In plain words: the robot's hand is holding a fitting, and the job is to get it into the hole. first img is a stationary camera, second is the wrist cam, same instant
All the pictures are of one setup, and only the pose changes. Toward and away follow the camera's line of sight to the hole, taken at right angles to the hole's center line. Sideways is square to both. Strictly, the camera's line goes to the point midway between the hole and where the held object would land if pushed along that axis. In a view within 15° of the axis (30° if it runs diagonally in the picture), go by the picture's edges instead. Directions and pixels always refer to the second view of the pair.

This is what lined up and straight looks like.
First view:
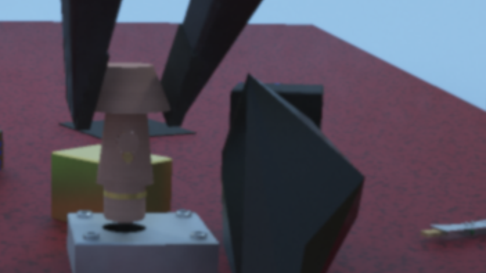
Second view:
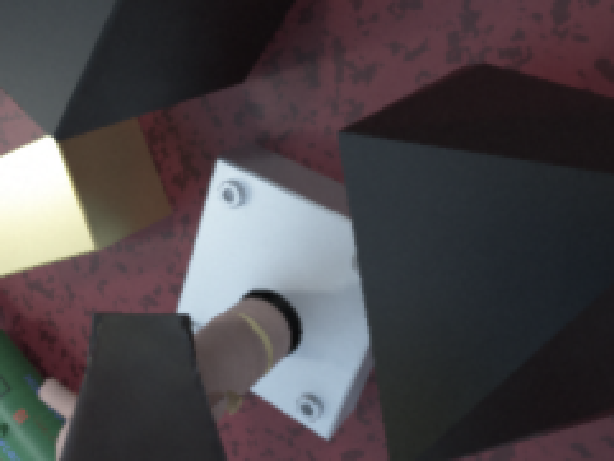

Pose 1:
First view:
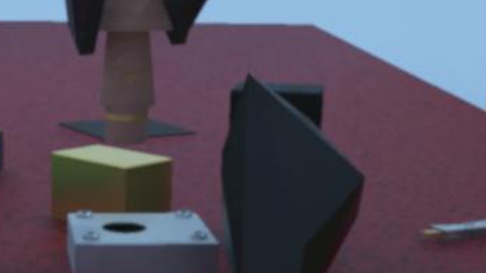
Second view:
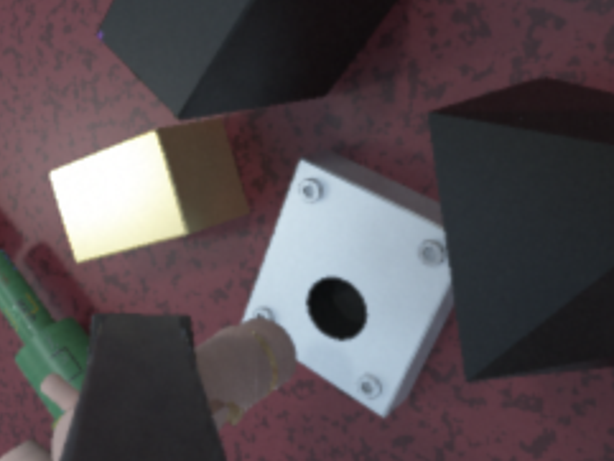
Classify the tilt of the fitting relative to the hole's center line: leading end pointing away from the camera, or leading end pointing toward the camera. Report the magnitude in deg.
away, 0.2°
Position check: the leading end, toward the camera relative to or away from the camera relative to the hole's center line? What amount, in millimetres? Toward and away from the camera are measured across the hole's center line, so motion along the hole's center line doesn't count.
0 mm
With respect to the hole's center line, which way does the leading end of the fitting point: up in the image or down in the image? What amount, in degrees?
down, 0.2°
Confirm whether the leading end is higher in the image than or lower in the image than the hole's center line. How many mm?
0 mm
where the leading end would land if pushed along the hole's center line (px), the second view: [335, 308]

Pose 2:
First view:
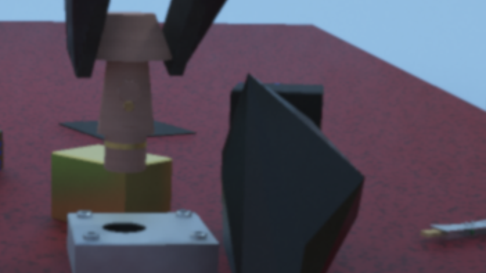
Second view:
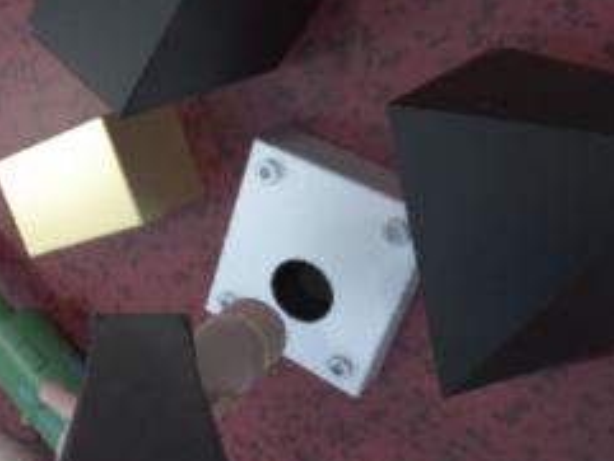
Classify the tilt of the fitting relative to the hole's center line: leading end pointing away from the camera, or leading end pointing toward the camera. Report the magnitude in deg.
away, 0.4°
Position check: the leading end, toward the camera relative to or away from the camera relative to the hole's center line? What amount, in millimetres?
0 mm
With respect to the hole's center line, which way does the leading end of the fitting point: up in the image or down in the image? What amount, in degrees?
up, 0.4°
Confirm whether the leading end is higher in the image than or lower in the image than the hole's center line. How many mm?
0 mm
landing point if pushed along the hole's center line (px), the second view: [301, 291]
